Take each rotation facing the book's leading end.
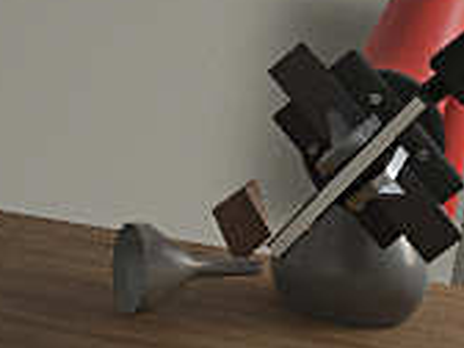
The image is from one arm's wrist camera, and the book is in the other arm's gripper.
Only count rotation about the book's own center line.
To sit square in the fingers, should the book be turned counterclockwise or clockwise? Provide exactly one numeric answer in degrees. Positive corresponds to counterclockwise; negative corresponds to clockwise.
-6
